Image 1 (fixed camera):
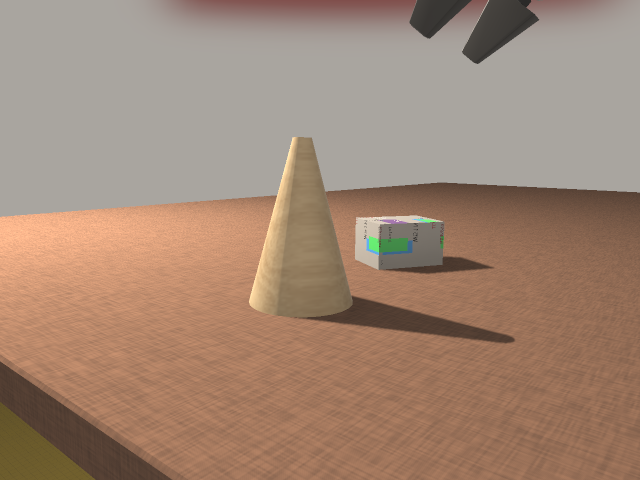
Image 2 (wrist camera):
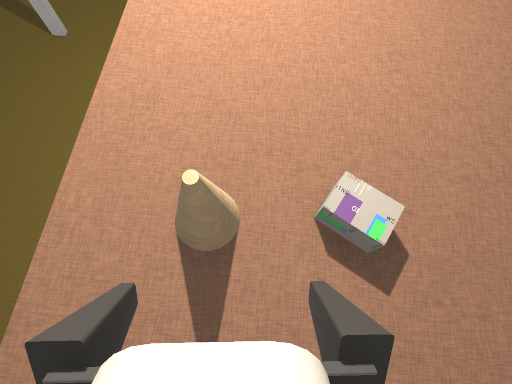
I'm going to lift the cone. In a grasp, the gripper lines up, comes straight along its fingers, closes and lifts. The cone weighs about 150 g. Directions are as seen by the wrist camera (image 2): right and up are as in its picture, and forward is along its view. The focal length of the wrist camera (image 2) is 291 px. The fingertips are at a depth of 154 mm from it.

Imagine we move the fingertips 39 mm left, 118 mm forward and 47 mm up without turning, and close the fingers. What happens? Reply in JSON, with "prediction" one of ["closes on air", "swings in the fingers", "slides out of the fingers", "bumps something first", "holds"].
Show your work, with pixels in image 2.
Open fingertips: (146, 198) and (244, 198)
Their height above the table: 91 mm
Way in: clear.
The fingers overlap it by 15 mm from their tips.
Width at the pads: 28 mm
Once gripped, the pads press on it about 20° from head-on.
Weight: about 150 g
Center of mass: (203, 209)
The pads can hold that.
Answer: {"prediction": "holds"}

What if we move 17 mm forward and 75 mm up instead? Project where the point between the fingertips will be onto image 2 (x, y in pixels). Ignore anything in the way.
(227, 155)

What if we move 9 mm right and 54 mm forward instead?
(244, 266)
